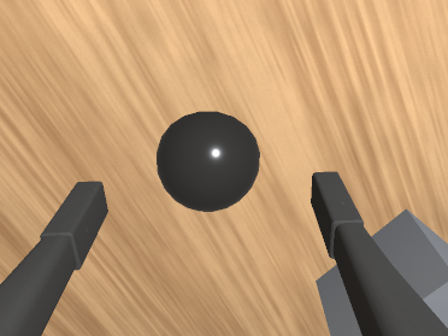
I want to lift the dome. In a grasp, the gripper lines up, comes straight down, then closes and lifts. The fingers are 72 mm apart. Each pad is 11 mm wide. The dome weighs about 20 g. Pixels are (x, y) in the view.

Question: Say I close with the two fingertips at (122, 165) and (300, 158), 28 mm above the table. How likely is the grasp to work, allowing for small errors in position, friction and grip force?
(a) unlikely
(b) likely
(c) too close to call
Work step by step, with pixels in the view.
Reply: Way in: clear.
Between the pads: nothing. They close 5 mm short of it.
Answer: a
